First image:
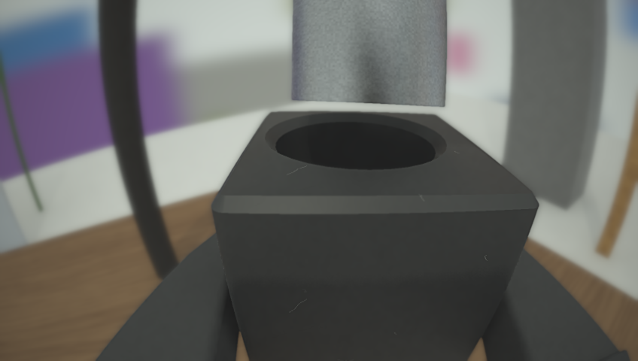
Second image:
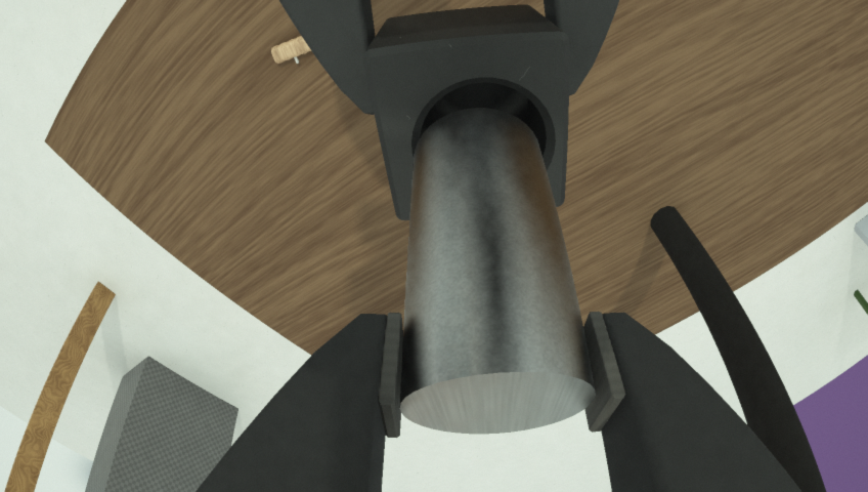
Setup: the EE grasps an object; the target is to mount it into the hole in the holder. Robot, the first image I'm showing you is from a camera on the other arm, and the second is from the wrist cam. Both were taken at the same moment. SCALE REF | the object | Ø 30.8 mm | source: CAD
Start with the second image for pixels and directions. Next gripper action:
Tilt the object's tail end 10° toward the camera, pivoting on its tip. Shift the object 2.3 mm right. Then push it straight in.
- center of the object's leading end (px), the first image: (368, 101)
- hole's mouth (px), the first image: (356, 133)
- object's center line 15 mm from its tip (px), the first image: (369, 28)
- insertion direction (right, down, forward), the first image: [0.00, 0.90, 0.43]
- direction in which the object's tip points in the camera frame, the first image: [-0.02, 0.96, 0.27]
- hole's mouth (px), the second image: (484, 146)
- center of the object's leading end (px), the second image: (477, 161)
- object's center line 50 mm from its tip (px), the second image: (494, 355)
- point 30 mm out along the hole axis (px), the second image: (497, 216)
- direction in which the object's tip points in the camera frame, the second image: [0.01, -0.77, 0.64]
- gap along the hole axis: 6.5 mm
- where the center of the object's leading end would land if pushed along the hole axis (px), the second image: (475, 149)
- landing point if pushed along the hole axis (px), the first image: (366, 132)
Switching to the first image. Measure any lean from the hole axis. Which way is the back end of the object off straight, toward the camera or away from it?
Away from the camera, by 10°.
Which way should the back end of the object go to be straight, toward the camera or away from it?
Toward the camera, by 10°.
